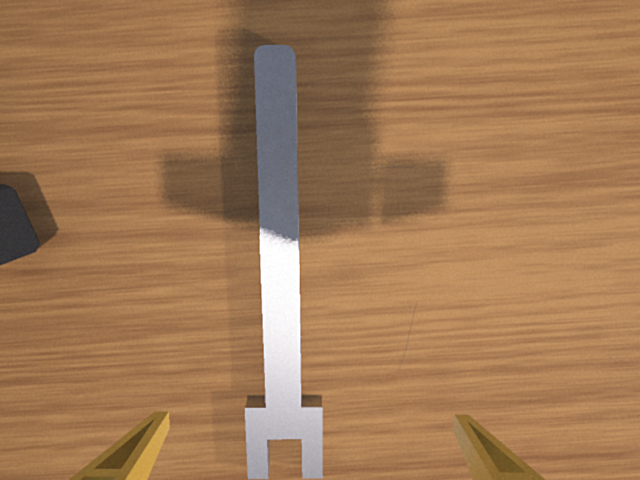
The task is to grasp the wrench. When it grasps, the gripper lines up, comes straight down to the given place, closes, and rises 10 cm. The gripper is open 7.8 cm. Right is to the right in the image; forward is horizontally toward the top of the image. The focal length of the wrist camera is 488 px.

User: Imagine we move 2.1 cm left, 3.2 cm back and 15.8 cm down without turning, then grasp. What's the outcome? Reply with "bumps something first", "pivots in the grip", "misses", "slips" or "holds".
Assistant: holds

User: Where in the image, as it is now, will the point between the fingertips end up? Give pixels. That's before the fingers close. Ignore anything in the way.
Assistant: (280, 318)

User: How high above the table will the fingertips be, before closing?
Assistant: 0.8 cm

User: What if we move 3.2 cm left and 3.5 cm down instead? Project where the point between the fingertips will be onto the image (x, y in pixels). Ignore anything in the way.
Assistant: (220, 362)

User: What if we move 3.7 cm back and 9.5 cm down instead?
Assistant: (313, 377)

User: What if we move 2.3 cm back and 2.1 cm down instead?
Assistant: (312, 447)
